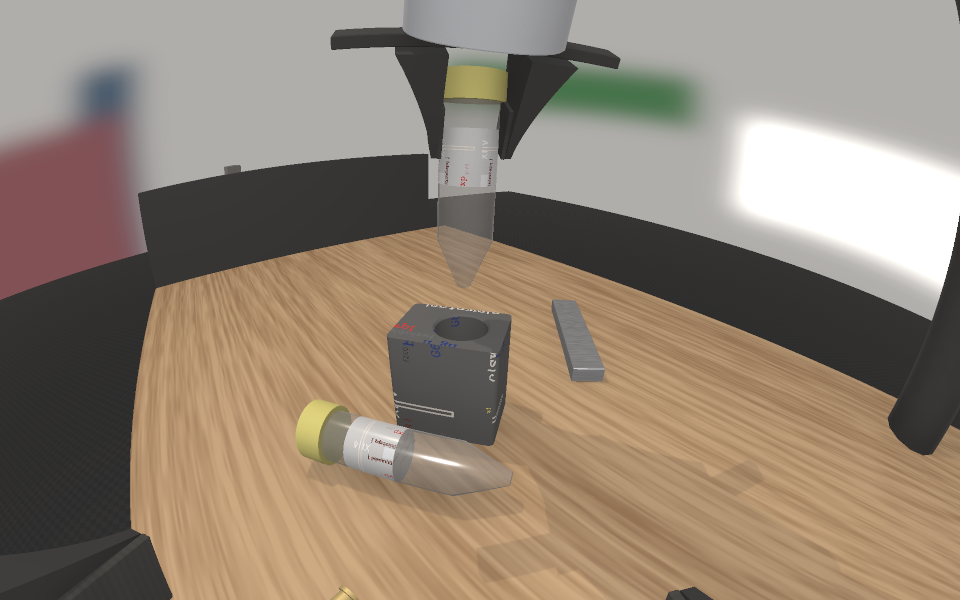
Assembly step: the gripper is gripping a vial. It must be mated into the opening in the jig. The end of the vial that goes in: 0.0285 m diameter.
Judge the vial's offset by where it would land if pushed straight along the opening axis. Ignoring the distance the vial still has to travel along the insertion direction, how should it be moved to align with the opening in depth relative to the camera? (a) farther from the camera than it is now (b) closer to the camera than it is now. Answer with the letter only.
b

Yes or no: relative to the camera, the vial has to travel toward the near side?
Yes
